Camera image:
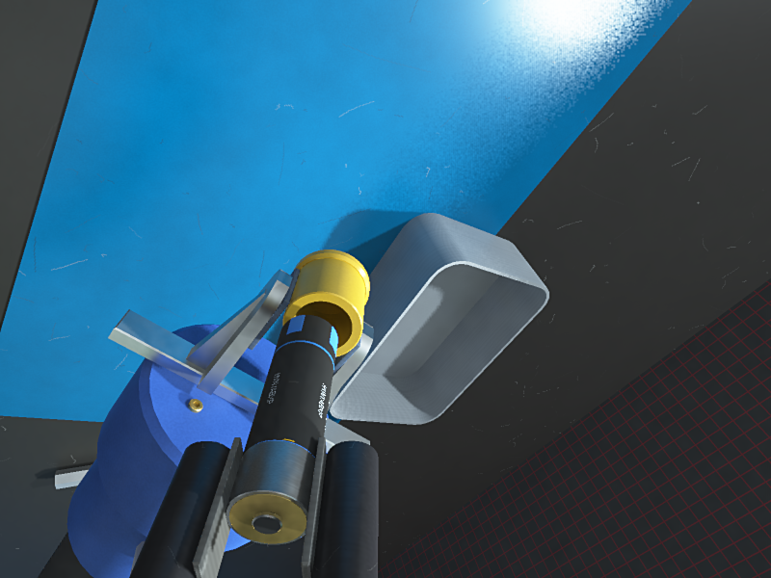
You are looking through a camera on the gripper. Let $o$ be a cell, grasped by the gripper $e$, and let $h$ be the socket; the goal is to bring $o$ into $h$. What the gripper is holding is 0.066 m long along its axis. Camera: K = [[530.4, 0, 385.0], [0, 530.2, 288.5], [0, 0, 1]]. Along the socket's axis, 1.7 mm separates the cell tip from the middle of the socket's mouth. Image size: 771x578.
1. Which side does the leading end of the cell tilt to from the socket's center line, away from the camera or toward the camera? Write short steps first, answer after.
If it were straight, the cell would be seen about 36° from end-on
It's seen about 37° from end-on
Its tail end leans 37 - 36 = 1° away from the camera, so its leading end points toward the camera
So: Toward
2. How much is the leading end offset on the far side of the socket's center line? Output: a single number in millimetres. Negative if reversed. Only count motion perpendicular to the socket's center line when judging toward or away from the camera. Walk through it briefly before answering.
Leading end at (309, 338), socket at (322, 326)
Gap along the axis ≈ 1.7 mm
Pushed straight in, it lands at (309, 335)
Its miss has a component of 10.5 px away from the camera
Scale that way ≈ 2.59 px/mm
Offset = 10.5 / 2.59 = 4.1 mm
So: +4.1
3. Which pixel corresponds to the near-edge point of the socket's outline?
(327, 301)
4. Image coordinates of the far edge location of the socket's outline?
(317, 350)
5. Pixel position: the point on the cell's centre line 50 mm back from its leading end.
(280, 463)
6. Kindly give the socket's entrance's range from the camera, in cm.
17.0 cm
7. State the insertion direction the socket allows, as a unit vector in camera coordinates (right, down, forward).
[0.00, -0.49, 0.87]
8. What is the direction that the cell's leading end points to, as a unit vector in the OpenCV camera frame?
[0.01, -0.52, 0.86]
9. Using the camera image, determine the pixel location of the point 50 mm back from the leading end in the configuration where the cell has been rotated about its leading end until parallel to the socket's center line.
(282, 459)
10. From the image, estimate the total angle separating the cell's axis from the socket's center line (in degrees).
2°
